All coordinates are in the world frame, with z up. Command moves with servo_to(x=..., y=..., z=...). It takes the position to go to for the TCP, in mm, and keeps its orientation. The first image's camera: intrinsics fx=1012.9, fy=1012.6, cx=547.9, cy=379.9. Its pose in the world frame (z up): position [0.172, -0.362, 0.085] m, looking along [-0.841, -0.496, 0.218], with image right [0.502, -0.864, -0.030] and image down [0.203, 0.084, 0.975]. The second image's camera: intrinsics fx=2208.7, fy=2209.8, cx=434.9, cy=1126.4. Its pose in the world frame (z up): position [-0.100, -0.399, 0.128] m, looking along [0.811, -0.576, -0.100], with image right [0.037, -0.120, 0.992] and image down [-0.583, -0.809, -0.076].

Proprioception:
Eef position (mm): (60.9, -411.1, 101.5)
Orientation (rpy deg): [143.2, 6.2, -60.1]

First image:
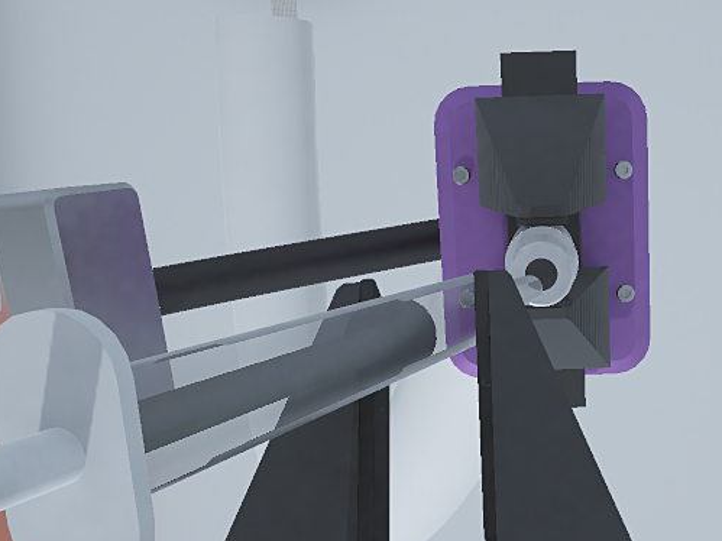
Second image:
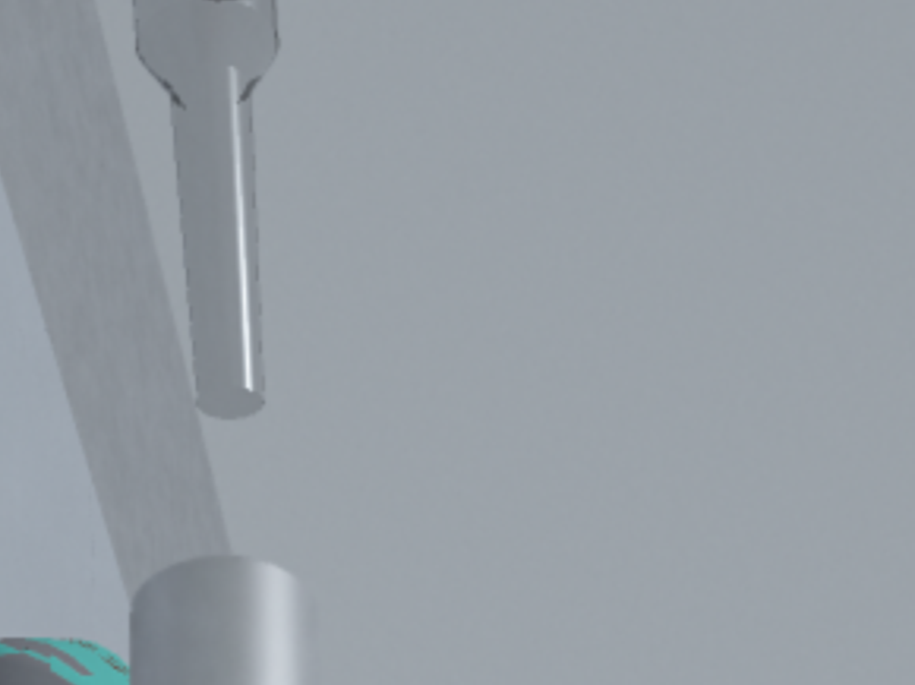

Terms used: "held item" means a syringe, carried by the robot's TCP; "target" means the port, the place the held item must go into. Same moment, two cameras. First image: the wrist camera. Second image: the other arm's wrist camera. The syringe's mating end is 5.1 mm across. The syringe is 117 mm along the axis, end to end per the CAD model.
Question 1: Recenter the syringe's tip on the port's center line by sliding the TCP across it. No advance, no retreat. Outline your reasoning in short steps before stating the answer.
Now at (60.9, -411.1, 101.5)
Move by (0.8, -1.4, -0.8)
x: 60.9 + 0.8 = 61.7
y: -411.1 - 1.4 = -412.5
z: 101.5 - 0.8 = 100.7
Answer: servo_to(x=61.7, y=-412.5, z=100.7)

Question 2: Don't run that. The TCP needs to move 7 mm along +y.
servo_to(x=60.9, y=-404.1, z=101.5)
